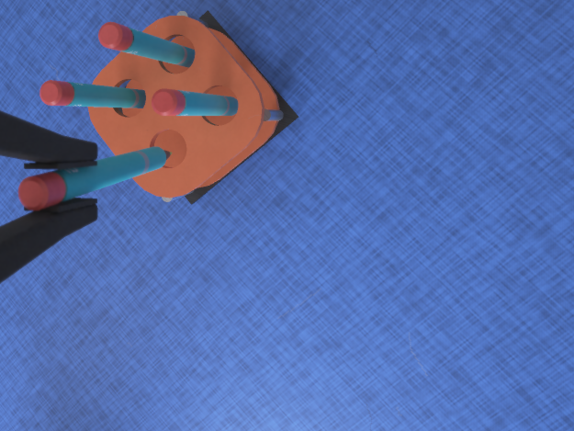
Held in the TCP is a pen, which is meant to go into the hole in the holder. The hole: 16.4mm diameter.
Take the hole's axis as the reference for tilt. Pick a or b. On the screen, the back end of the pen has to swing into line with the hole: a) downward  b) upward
b
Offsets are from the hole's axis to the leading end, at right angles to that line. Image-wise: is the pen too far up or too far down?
Too far down
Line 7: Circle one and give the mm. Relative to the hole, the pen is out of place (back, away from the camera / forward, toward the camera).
Forward, toward the camera, 5.9 mm
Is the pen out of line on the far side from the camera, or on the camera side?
On the camera side, 5.9 mm.
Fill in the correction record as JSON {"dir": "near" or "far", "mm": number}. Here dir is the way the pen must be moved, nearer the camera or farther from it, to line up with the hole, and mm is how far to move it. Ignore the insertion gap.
{"dir": "far", "mm": 5.9}
